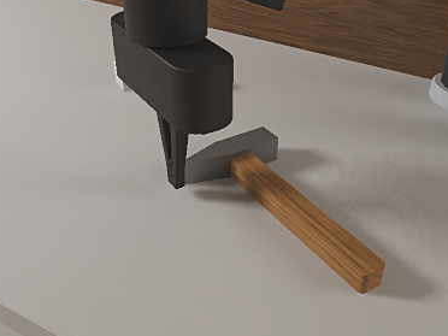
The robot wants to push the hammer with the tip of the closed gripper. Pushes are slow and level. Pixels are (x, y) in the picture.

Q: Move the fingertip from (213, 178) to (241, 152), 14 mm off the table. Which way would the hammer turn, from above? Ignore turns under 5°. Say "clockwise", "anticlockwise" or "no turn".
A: clockwise
